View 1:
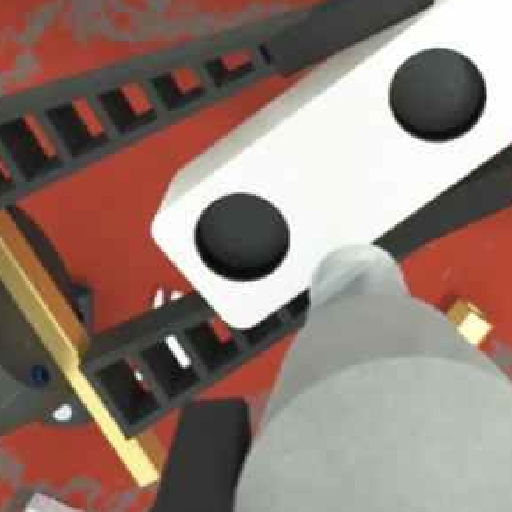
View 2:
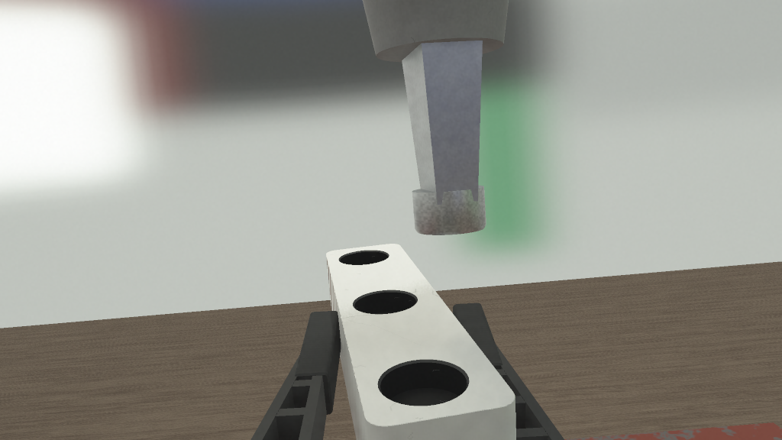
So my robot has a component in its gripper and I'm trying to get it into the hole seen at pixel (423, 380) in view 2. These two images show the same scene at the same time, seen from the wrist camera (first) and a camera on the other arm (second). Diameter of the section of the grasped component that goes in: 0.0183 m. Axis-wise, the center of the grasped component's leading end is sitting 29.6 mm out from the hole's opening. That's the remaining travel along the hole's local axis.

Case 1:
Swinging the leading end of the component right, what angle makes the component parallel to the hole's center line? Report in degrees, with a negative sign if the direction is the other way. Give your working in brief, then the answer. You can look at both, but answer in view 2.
Leading end at (450, 229)
50 mm back along its center line: (437, 29)
If it were straight, that would be at (440, 25)
The difference has a component of 2.3 px left
At about 4.15 px/mm, that's 2.3 / 4.15 = 0.6 mm
Its back end leans asin(0.6 / 50) = 1° that way, so its leading end points right
So: -1

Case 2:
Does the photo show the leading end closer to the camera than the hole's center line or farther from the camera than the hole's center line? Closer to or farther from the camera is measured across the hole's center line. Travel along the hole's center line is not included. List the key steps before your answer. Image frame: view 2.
View 2: leading end at (450, 229), hole at (423, 380)
View 1: leading end at (356, 286), hole at (242, 238)
Let g be the gap along the axis, d the offset away from view 2's camera, and s the offset to the right in view 2
s ≈ 8.7 mm
In view 2 it looks 37.1 mm out along the axis: 0.87 g + 0.49 d - 0.02 s = 37.1
In view 1 it looks 23.7 mm across the axis (right is positive): 0.79 d + 0.62 s = 23.7
Solving: g = 29.8 mm, d = 23.2 mm
So: Farther

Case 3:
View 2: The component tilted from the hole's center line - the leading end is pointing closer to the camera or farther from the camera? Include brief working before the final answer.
If it were straight, the component would be seen about 76° from end-on
It's seen about 81° from end-on
Its back end leans 81 - 76 = 5° farther from the camera, so its leading end points closer to the camera
So: Closer
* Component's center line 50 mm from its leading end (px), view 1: (380, 398)
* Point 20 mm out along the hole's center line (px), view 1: (233, 274)
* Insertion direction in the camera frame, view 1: [-0.04, -0.30, 0.95]
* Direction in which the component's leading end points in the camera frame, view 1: [-0.12, -0.25, 0.96]
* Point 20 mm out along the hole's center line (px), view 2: (417, 299)
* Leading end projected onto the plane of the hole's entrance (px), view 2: (455, 335)
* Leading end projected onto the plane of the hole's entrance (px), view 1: (357, 231)
